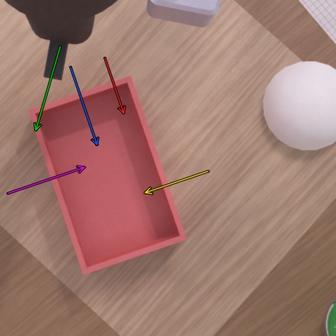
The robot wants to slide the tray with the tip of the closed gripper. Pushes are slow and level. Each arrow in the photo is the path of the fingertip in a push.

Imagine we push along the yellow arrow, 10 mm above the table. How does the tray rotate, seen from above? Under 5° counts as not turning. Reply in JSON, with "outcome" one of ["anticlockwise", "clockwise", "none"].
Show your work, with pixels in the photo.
The push goes from (208, 171) to (145, 192).
In the photo, it goes mostly left.
The center of mass is at (107, 174).
The push's line passes below the center of mass.
Pushing left, below the center of mass, turns it clockwise.
Answer: {"outcome": "clockwise"}
